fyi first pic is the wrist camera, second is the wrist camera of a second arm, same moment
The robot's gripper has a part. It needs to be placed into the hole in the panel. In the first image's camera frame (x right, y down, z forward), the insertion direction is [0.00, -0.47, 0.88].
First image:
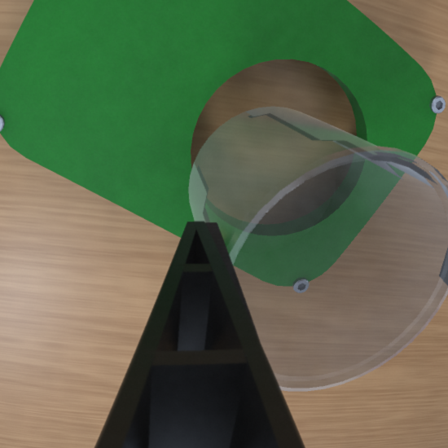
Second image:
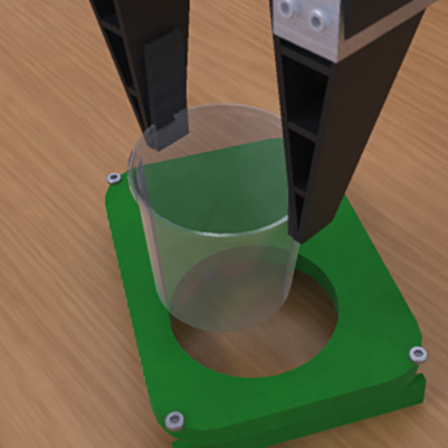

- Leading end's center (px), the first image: [267, 185]
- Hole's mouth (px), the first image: [283, 152]
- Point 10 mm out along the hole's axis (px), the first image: [293, 164]
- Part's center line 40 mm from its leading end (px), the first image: [332, 264]
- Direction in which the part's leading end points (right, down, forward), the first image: [-0.09, -0.48, 0.87]
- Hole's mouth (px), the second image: [253, 306]
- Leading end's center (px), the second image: [223, 275]
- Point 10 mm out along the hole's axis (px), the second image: [252, 285]
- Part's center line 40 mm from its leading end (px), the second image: [223, 186]
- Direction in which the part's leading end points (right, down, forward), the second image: [-0.03, 0.74, 0.67]
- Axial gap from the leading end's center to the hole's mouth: 13 mm
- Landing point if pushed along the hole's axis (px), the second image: [225, 302]
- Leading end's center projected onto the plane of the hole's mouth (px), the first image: [255, 168]
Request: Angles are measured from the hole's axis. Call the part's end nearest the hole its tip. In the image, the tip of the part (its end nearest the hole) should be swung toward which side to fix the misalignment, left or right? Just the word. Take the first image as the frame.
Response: right
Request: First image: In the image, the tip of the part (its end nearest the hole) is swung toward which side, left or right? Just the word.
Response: left
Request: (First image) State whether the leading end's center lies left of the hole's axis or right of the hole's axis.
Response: Left
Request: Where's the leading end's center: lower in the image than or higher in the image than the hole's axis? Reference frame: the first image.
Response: Lower
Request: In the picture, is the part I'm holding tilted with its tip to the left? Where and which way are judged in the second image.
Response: Yes
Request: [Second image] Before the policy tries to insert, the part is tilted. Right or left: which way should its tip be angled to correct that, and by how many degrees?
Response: Right, 3.2 degrees
